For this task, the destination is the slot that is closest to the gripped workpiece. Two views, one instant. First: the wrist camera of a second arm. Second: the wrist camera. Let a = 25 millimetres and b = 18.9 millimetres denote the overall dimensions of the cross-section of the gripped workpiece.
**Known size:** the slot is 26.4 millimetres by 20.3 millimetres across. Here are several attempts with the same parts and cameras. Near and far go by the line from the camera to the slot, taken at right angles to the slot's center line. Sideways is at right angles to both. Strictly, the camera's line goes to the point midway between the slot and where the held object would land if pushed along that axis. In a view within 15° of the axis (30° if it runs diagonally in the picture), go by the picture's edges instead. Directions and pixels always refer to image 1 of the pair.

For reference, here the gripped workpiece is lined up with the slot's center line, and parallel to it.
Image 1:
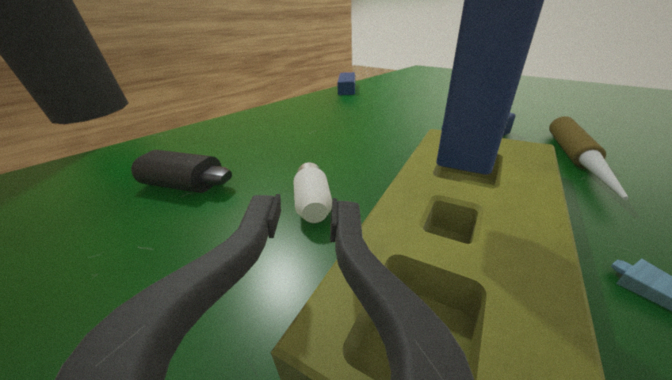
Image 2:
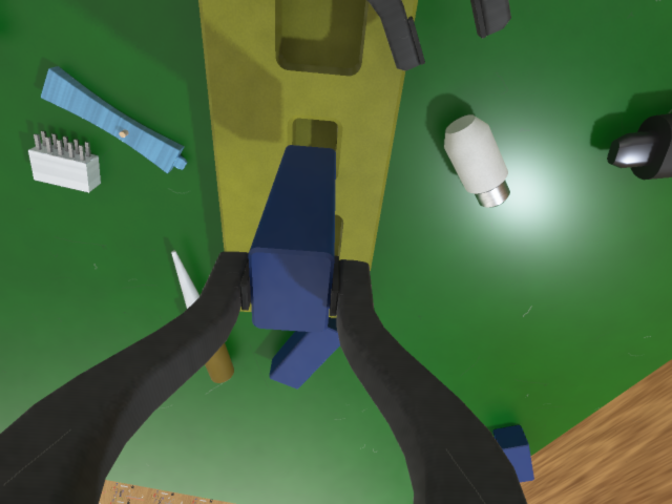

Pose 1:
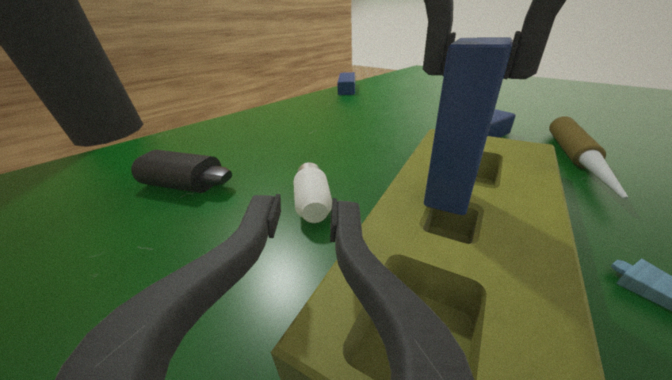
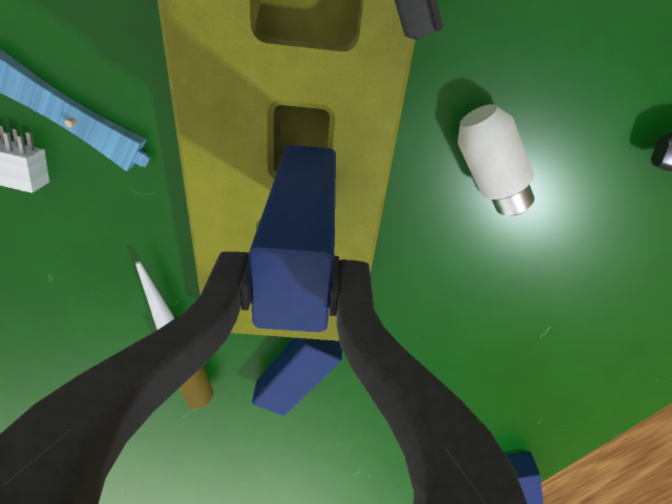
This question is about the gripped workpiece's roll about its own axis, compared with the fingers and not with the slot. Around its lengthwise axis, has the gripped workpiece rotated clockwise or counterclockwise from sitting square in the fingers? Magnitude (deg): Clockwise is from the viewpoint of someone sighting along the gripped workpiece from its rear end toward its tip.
0°
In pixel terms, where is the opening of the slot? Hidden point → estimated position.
(452, 216)
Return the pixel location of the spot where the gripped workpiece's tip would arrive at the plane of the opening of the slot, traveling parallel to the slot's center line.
(447, 200)

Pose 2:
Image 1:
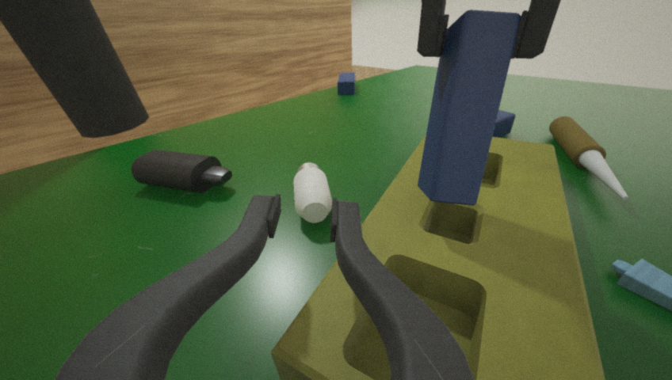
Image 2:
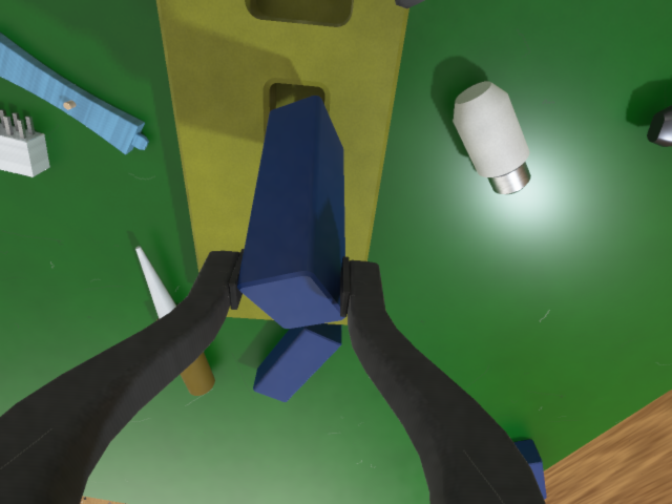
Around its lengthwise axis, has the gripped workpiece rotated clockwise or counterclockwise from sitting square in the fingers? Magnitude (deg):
Counterclockwise, 25°
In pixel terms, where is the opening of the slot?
(452, 216)
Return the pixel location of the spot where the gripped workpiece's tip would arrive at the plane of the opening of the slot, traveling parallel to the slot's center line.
(439, 214)

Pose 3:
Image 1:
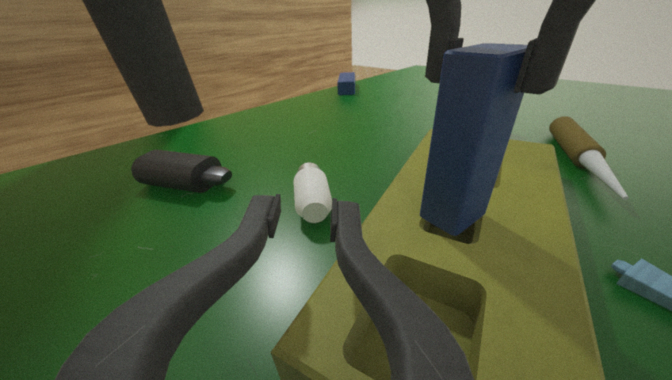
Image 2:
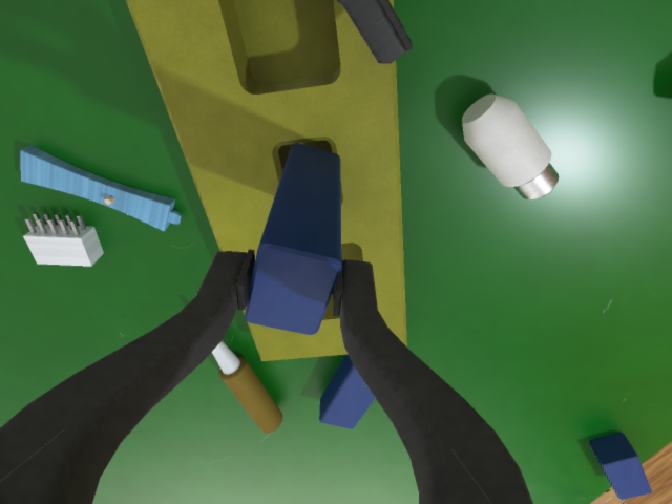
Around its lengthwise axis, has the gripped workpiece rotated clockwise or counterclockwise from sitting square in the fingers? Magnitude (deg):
Clockwise, 11°
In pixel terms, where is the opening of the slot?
(452, 216)
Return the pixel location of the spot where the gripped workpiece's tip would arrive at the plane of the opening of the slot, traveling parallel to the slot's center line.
(451, 216)

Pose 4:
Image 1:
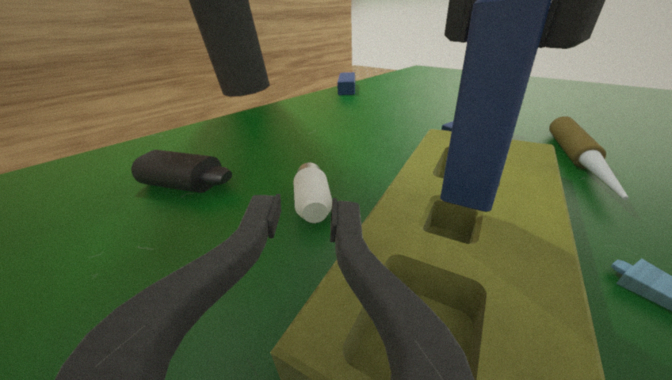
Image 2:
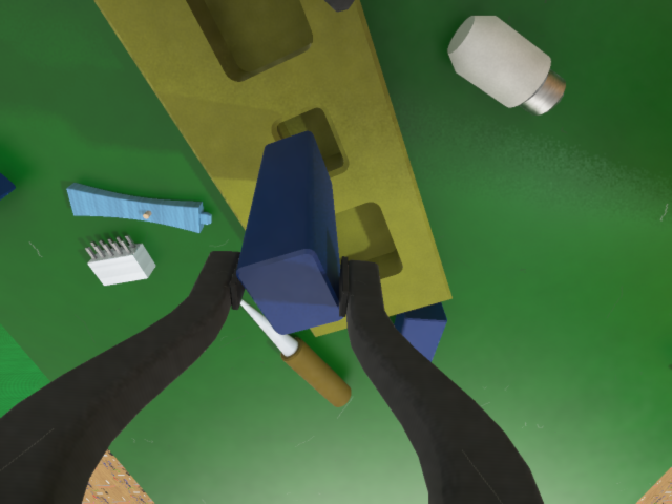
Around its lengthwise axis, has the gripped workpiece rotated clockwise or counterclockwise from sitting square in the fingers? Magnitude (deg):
Counterclockwise, 23°
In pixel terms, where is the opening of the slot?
(452, 216)
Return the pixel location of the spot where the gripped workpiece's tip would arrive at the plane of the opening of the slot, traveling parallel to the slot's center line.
(462, 218)

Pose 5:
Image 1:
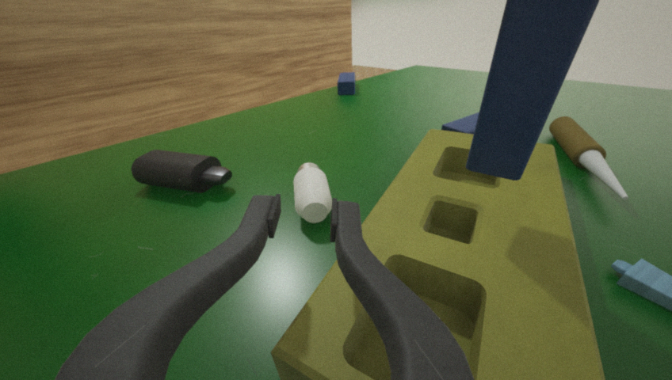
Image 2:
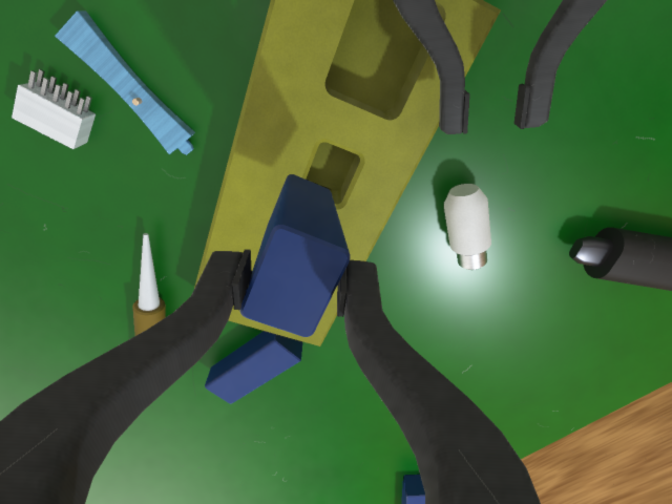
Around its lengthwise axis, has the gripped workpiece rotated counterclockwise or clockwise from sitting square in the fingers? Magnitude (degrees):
Clockwise, 19°
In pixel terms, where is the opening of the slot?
(452, 216)
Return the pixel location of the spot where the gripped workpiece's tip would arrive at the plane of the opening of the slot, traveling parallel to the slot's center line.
(479, 212)
